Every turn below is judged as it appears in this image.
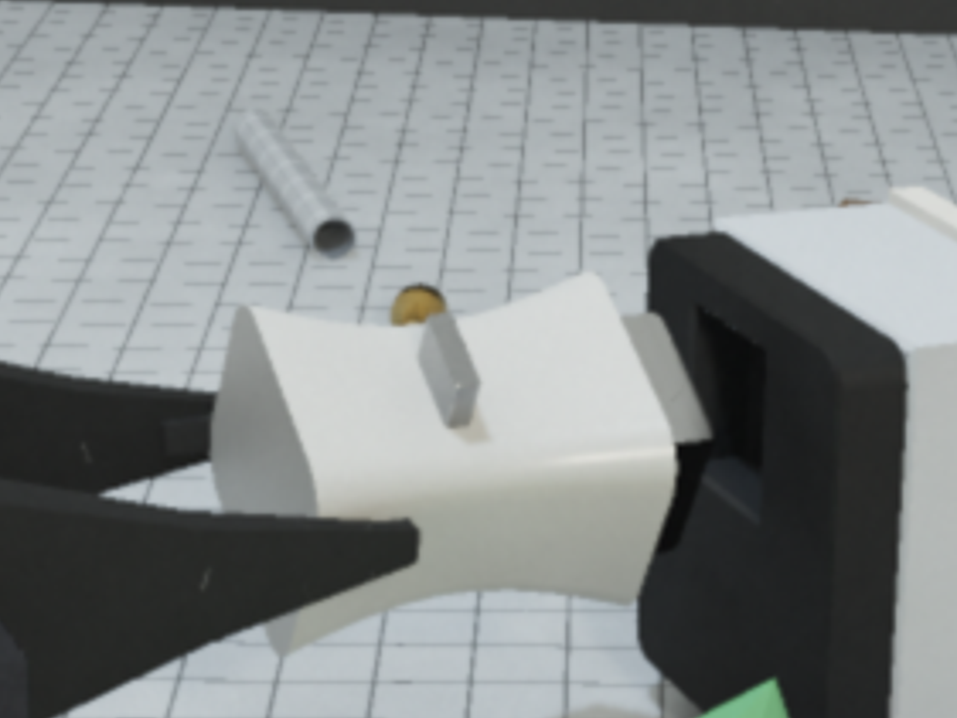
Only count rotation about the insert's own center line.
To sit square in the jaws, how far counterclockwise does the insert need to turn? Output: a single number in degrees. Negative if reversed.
29
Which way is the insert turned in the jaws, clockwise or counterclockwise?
clockwise
